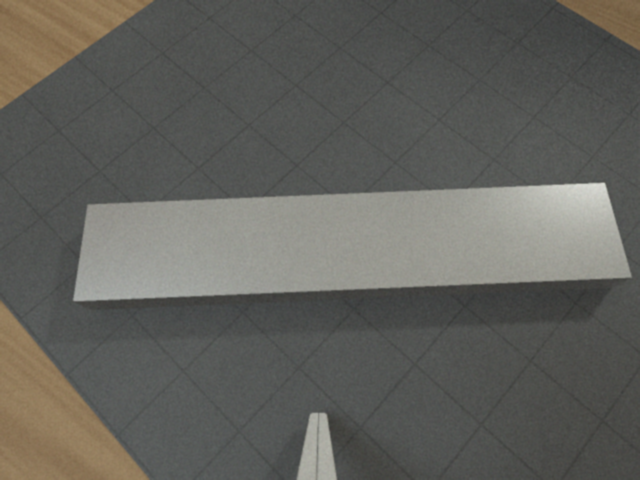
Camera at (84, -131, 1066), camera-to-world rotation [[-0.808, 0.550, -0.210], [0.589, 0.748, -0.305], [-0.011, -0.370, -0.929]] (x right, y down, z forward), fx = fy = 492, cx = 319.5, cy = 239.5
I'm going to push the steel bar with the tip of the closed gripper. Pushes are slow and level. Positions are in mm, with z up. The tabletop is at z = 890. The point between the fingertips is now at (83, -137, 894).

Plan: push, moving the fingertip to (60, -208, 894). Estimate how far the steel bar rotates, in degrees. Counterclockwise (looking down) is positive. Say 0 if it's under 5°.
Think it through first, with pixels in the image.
The push goes from (318, 417) to (257, 219).
In the image, it goes mostly up.
The center of mass is at (349, 246).
The push's line passes left of the center of mass.
Pushing up, left of the center of mass, turns it clockwise.
Answer: -19
